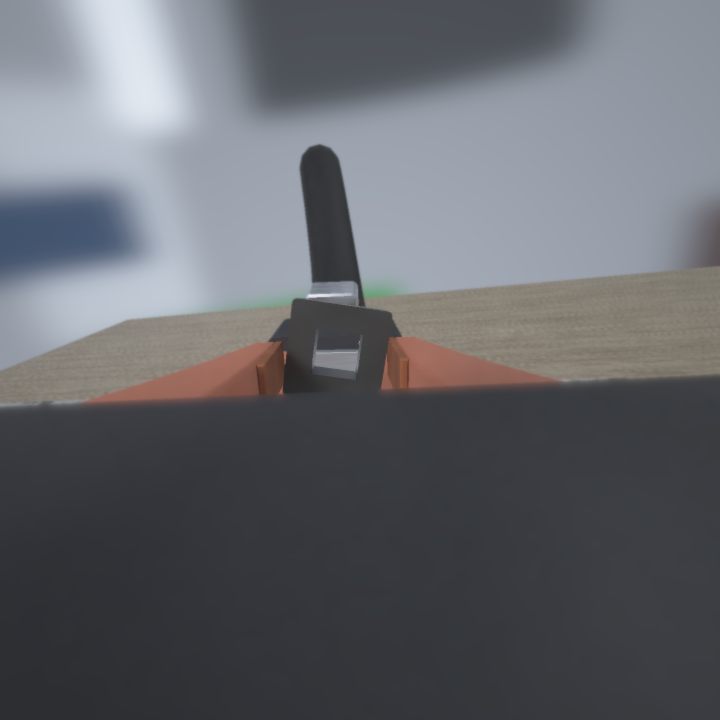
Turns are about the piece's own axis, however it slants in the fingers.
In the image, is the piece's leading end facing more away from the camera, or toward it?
Away

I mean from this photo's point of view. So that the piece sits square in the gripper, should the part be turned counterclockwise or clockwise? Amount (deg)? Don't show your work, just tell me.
Counterclockwise, 10 degrees

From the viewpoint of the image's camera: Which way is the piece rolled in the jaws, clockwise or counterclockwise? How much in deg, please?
Clockwise, 10 degrees
